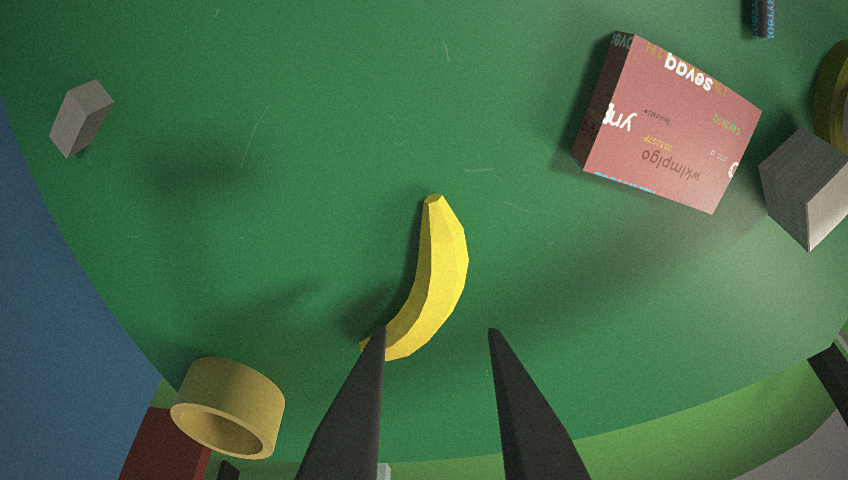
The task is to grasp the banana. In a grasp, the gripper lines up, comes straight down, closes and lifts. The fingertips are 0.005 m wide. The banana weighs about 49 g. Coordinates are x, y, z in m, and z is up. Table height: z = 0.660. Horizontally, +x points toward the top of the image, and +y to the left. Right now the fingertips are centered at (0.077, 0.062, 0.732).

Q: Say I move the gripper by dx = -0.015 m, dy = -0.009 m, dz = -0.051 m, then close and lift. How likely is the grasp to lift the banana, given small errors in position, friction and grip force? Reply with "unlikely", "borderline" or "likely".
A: borderline

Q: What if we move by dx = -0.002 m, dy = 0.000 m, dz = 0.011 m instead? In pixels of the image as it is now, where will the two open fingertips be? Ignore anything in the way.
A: (385, 352) and (490, 353)

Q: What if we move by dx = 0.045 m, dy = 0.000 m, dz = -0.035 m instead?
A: (386, 189) and (486, 192)

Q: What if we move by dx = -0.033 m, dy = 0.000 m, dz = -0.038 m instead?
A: (395, 318) and (472, 320)

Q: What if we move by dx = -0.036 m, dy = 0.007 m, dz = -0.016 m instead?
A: (379, 355) and (462, 357)
